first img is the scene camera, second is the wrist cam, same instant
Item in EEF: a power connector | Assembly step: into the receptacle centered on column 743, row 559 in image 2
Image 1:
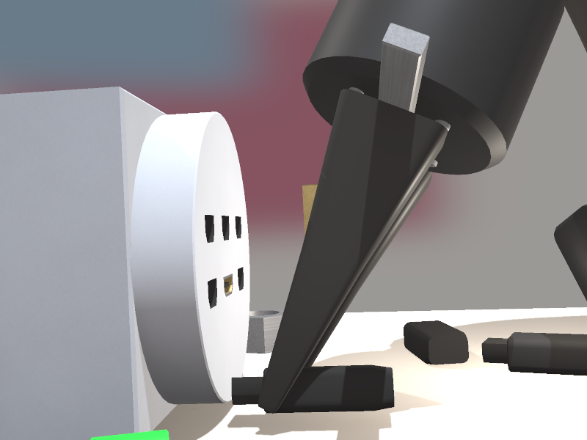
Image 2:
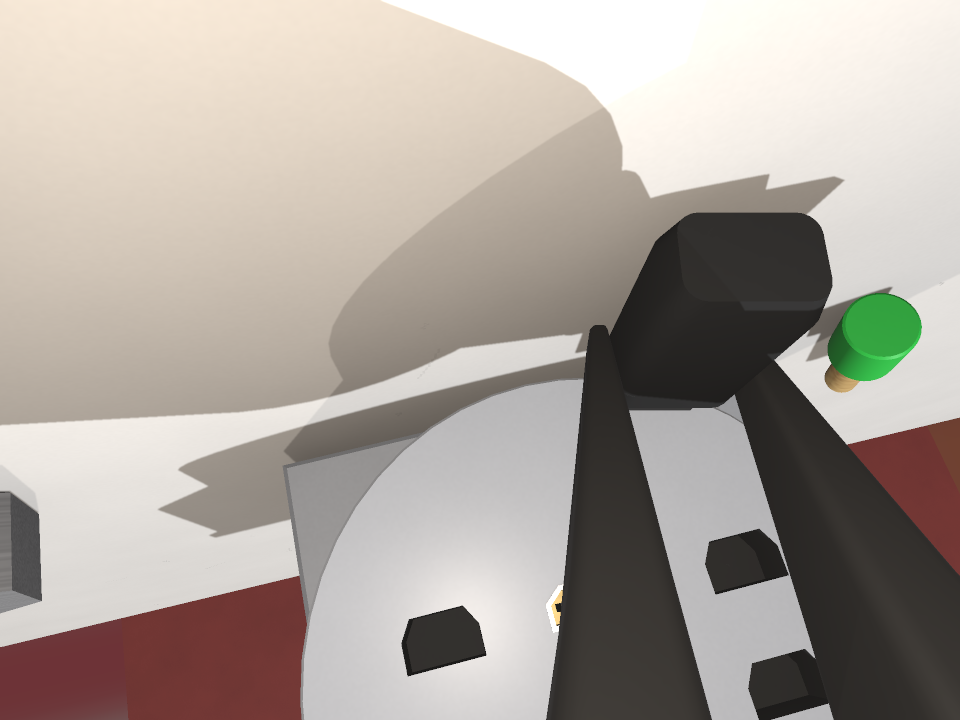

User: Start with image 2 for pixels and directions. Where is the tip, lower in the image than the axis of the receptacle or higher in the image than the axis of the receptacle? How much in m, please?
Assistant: 0.0285 m higher
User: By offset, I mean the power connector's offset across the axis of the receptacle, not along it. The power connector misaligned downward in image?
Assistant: No
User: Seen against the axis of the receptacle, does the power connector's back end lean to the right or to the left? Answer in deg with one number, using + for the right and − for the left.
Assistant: 0
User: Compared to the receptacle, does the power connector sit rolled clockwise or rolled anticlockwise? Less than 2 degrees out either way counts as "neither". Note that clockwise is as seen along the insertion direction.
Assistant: Clockwise
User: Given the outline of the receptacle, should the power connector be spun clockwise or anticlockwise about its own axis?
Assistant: Anticlockwise
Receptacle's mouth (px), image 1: x=212, y=293
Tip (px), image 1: x=234, y=391
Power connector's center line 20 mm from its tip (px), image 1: x=299, y=389
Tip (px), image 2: x=650, y=389
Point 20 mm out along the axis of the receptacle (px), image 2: x=794, y=547
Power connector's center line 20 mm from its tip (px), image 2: x=683, y=347
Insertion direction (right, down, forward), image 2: [0.00, 0.35, 0.94]
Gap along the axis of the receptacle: 0.0041 m
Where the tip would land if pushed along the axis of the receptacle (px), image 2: x=645, y=396
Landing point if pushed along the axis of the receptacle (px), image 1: x=221, y=391
